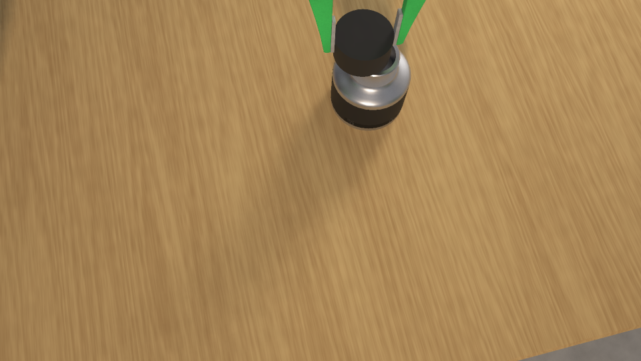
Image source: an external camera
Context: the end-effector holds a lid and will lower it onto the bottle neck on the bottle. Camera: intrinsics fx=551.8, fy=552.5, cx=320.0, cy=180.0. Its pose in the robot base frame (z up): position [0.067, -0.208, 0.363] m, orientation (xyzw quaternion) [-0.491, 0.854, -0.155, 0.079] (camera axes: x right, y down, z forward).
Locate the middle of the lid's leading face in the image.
(361, 51)
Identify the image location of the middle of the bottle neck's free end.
(375, 54)
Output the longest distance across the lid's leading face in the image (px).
57 px
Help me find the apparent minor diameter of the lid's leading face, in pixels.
49 px
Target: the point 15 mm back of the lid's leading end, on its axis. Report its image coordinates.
(363, 38)
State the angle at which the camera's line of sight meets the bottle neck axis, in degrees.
34 degrees
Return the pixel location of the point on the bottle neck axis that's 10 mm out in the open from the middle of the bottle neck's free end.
(377, 45)
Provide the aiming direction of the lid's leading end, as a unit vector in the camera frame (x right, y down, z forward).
[-0.01, 0.34, 0.94]
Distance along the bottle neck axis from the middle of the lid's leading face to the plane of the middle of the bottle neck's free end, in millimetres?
2 mm
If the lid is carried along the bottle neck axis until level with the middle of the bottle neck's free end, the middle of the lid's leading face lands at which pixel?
(361, 53)
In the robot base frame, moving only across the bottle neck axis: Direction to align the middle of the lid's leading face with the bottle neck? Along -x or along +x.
-x
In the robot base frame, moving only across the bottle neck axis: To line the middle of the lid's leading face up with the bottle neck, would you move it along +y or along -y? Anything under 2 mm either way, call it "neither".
-y
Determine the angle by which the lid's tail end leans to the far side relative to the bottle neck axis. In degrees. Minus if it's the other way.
0
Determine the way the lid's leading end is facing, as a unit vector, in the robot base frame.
[0.00, -0.01, -1.00]
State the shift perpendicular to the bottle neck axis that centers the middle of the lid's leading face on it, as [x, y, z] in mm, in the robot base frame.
[-4.7, -7.8, 0.0]
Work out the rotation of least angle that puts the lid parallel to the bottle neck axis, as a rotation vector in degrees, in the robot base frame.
[0, 0, 0]
